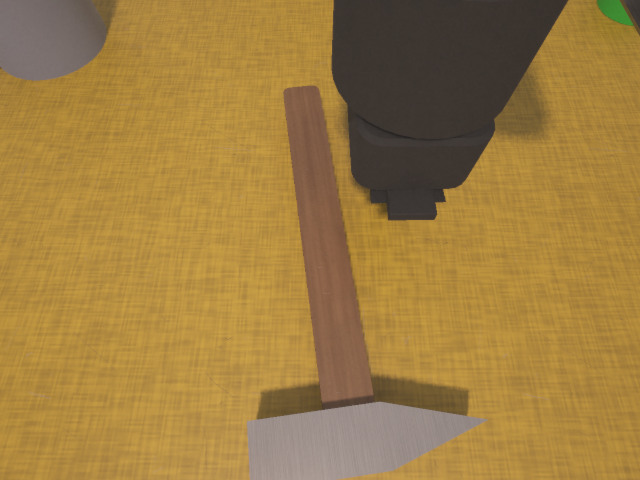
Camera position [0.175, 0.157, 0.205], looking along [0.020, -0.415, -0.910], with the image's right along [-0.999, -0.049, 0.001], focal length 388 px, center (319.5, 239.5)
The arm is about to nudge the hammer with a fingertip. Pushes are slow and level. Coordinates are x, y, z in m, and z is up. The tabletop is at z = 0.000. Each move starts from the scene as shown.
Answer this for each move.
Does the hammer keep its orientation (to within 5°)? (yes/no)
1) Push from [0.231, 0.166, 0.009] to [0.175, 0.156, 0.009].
yes
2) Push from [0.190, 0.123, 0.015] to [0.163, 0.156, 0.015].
no
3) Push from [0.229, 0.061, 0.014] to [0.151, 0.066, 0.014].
no
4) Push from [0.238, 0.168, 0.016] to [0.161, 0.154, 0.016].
yes
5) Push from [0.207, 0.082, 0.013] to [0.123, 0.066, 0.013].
no
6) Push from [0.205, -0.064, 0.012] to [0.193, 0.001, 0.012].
yes
